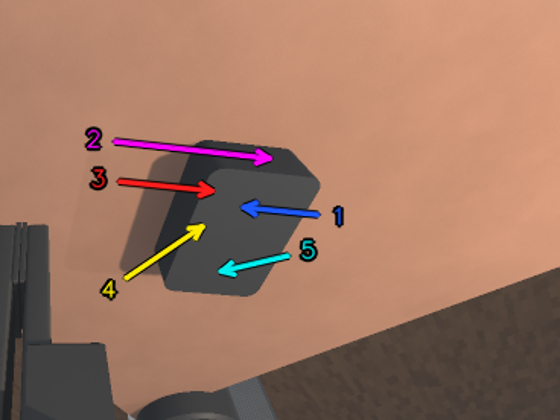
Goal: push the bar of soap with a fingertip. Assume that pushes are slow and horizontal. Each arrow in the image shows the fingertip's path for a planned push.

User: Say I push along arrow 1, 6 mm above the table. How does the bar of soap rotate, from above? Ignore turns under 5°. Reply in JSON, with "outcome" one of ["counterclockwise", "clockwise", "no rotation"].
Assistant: {"outcome": "counterclockwise"}
